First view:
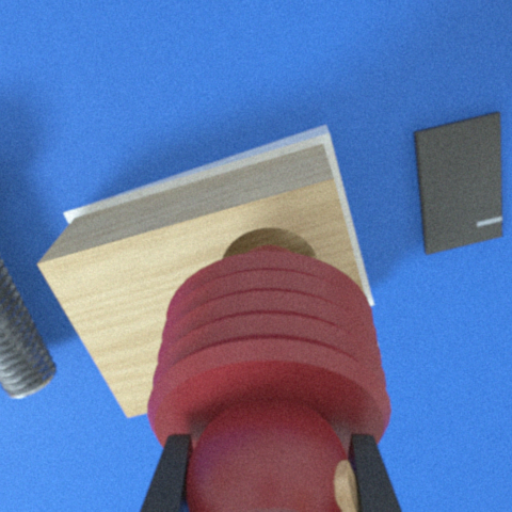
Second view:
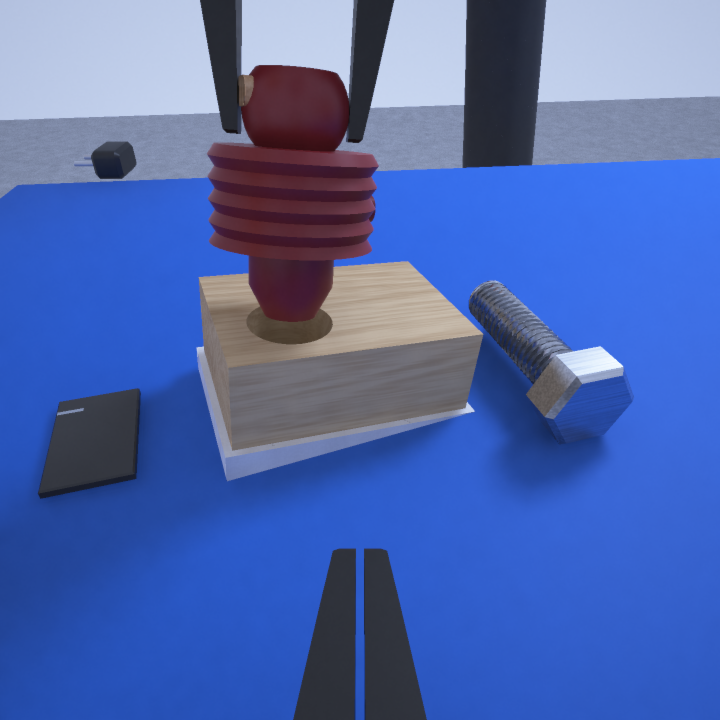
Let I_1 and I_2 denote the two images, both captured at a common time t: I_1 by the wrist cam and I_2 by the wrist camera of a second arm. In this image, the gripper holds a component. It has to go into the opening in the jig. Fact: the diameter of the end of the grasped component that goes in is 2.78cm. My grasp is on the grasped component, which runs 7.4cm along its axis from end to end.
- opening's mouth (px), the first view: (269, 273)
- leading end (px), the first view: (269, 268)
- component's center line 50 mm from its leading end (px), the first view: (269, 421)
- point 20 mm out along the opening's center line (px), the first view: (269, 310)
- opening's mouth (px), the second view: (289, 321)
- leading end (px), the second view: (289, 313)
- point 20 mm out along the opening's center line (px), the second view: (291, 269)
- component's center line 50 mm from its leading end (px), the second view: (294, 158)
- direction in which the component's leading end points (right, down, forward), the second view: [-0.07, 0.93, 0.37]
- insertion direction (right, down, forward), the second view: [-0.09, 0.83, 0.55]
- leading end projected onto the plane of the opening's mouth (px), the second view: (289, 328)
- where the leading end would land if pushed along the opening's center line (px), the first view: (269, 258)
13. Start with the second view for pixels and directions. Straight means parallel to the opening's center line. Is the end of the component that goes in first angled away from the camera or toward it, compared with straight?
toward
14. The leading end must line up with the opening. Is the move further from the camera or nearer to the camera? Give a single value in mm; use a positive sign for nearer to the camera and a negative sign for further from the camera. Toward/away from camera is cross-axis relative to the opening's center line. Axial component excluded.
-4.8
